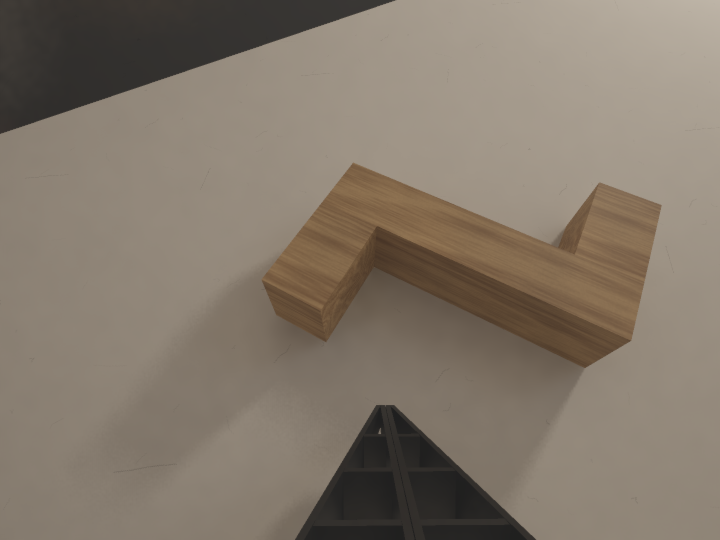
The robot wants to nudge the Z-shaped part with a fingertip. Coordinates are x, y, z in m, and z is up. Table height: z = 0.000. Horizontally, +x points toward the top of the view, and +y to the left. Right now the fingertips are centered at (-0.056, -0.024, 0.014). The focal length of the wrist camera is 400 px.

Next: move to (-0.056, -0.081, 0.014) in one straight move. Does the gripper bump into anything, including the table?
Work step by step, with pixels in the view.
Path of the gripper's tip: (385, 415) to (551, 416)
Height above the table: 0.014 m to 0.014 m
Nothing is in the way.
Answer: No

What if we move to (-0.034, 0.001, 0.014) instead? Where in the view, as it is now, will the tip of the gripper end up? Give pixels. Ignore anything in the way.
(317, 353)

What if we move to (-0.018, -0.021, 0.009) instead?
(373, 318)
